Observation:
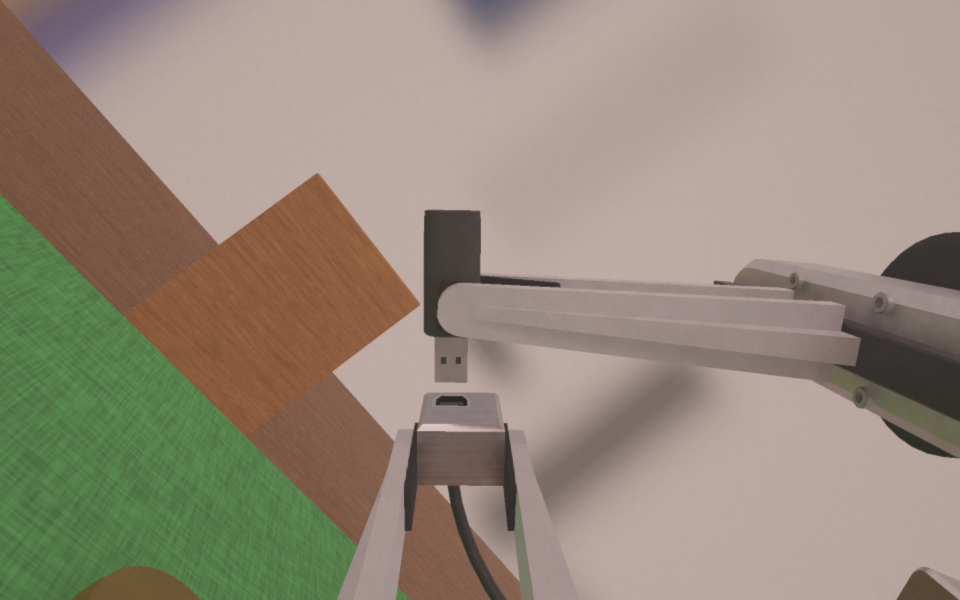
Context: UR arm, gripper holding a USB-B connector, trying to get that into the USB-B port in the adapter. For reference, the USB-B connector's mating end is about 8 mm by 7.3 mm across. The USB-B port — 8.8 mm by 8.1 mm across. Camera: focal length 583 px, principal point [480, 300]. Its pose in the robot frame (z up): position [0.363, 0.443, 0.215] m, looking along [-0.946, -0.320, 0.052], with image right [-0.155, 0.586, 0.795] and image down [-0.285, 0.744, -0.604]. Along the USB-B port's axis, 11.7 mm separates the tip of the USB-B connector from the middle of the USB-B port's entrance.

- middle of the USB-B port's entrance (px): [451, 400]
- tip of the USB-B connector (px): [451, 378]
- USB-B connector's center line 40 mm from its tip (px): [452, 217]
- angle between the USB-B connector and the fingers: 94°
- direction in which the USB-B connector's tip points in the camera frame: [-0.02, 0.98, 0.18]
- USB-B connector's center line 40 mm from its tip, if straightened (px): [452, 217]
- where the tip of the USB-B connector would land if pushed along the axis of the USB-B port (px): [450, 422]
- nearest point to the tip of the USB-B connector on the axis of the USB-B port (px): [452, 360]
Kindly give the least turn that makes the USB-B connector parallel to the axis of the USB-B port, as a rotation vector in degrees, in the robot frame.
[0, 0, 0]
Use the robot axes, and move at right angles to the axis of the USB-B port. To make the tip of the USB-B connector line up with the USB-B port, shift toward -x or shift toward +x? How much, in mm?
-x, 14.3 mm
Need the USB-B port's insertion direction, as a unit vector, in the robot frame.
[-0.44, 0.67, -0.60]
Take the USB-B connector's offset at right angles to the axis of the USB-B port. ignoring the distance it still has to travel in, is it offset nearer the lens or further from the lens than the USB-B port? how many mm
nearer the lens, 16.3 mm
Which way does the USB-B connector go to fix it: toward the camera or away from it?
Away from the camera, 16.3 mm.
